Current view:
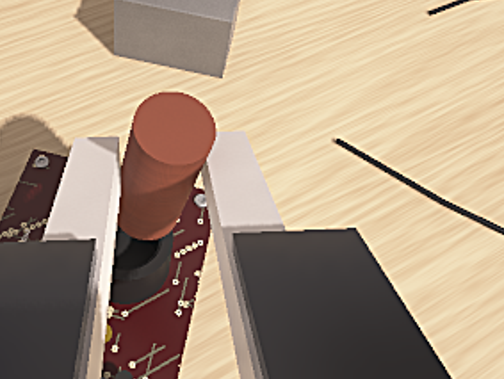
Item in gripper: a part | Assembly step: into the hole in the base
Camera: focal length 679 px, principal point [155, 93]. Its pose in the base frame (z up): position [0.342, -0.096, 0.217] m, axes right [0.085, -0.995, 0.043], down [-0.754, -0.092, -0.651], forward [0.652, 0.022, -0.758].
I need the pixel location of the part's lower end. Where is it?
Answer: [146, 207]

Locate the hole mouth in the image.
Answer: [126, 236]

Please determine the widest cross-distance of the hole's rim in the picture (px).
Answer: 66

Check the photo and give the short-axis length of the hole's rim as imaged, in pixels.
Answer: 59

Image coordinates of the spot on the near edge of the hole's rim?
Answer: [124, 266]

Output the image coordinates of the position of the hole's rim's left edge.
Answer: [93, 234]

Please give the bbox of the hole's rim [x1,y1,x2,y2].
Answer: [93, 207, 159, 266]

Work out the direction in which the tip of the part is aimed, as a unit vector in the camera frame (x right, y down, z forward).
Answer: [-0.15, 0.54, 0.83]

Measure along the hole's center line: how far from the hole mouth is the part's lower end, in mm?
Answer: 12.4 mm

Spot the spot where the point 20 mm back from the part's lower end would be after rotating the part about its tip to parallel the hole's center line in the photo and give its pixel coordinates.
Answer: [148, 169]

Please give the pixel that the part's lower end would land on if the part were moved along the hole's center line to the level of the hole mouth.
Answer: [144, 228]

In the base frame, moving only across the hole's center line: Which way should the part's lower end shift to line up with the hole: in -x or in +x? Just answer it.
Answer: -x

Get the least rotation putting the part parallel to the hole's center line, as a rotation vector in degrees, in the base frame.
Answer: [-7, 7, 0]

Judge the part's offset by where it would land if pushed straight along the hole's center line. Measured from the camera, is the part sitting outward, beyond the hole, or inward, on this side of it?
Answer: Outward

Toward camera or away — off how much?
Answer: 2.8 mm away from the camera.

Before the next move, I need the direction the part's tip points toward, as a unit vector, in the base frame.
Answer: [0.13, 0.12, -0.98]

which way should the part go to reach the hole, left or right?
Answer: left

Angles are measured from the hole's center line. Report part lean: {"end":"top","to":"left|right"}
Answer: {"end":"top","to":"right"}

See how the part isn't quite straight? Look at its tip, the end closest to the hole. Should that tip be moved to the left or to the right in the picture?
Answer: Right

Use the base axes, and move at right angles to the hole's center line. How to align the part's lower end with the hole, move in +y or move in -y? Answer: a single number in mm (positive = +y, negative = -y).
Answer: 5.4

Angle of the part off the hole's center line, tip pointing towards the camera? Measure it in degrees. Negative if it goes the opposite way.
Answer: -8
